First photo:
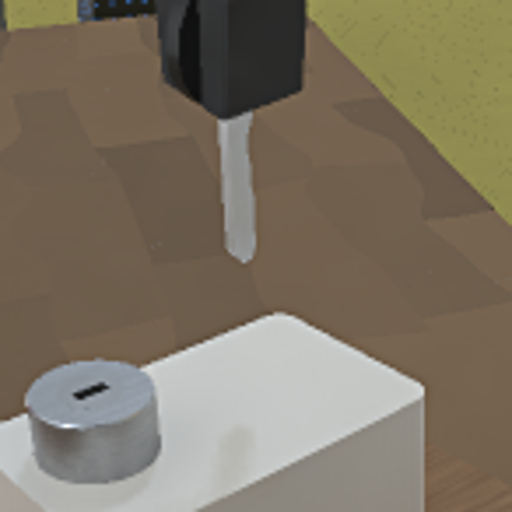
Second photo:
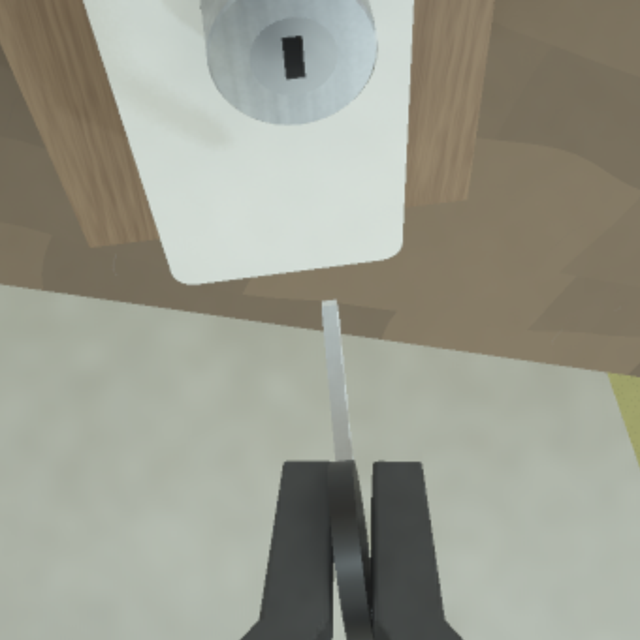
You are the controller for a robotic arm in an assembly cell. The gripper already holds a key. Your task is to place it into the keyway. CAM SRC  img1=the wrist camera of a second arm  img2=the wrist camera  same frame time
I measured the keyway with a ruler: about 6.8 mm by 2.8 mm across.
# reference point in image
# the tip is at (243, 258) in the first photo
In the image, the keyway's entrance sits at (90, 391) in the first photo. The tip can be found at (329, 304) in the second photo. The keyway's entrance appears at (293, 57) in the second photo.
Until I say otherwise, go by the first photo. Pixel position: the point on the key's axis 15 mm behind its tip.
(239, 190)
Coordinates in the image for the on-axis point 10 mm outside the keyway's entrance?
(85, 344)
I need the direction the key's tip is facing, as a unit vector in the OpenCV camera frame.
[0.03, 0.94, 0.34]
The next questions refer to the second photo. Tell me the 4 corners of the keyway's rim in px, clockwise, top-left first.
(281, 37), (302, 35), (305, 77), (285, 79)
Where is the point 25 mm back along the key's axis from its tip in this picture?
(341, 427)
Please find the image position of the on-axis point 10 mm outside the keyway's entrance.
(302, 107)
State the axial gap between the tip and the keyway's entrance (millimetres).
14.4
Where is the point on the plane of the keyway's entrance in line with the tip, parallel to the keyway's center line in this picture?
(318, 240)
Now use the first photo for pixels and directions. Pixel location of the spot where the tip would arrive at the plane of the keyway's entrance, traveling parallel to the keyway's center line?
(247, 323)
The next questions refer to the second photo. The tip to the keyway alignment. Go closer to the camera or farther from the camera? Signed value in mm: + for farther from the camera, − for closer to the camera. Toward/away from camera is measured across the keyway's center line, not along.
-37.7
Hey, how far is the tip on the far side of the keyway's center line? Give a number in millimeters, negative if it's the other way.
37.7
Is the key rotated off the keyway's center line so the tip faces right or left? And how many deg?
3° right
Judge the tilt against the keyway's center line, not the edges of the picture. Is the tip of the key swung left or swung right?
It's swung right.
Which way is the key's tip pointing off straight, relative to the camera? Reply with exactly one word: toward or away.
away
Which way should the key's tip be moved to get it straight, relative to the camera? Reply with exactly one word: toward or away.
toward
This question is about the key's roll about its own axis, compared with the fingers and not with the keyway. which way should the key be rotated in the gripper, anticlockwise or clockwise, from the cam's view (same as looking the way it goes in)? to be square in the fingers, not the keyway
clockwise
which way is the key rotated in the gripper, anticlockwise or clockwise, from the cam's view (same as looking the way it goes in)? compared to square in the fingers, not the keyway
anticlockwise
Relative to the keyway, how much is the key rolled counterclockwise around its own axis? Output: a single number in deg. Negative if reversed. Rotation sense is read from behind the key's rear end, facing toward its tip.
4
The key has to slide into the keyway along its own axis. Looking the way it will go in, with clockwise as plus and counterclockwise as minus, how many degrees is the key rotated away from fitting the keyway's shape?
-4°
